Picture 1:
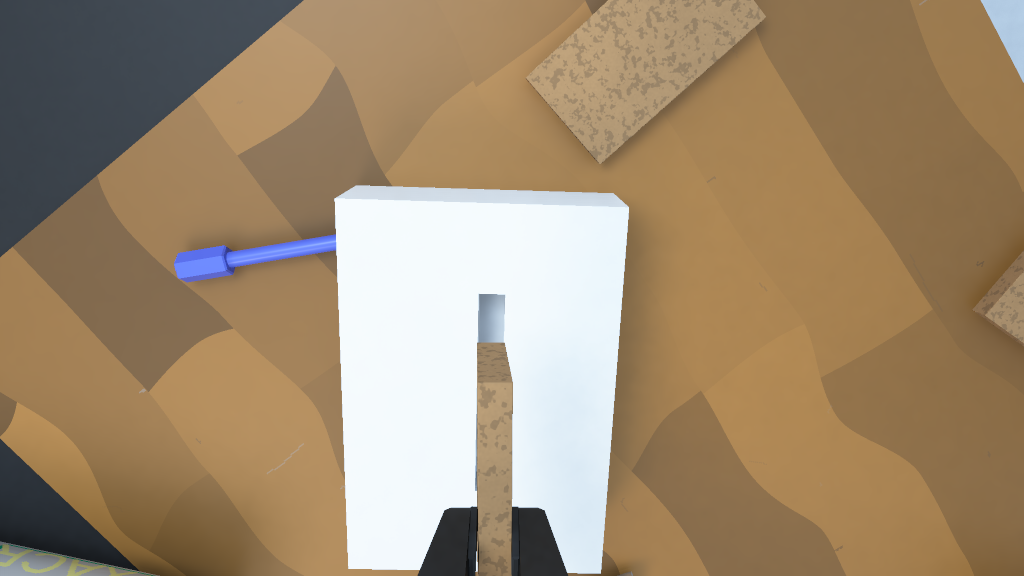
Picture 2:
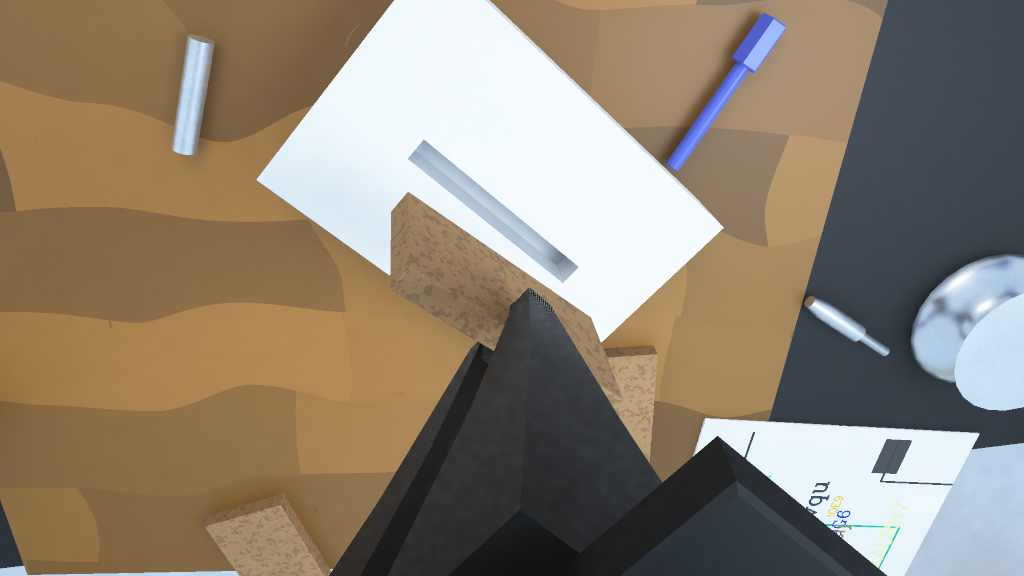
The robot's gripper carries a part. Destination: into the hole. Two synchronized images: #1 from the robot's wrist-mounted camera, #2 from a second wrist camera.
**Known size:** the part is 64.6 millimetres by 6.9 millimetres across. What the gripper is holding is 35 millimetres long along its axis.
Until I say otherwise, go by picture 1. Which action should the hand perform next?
Tilt the part's back end 2° left and 7° farther from the camera, pivoting on its leading end. Move the part 1.2 mm left and 1.5 mm closer to the camera. Then slide it straight in.
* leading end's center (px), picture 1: (490, 466)
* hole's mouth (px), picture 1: (489, 396)
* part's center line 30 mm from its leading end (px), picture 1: (494, 524)
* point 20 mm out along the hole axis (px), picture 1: (487, 426)
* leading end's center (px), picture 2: (498, 267)
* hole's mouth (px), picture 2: (497, 215)
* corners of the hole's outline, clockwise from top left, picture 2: (423, 139), (579, 266), (562, 283), (407, 158)
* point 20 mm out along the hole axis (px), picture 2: (501, 240)
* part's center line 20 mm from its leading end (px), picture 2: (508, 311)
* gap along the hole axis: 38.9 mm
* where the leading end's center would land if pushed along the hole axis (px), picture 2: (491, 215)
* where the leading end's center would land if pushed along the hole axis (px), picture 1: (493, 401)

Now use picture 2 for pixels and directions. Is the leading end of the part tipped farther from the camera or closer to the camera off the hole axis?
closer
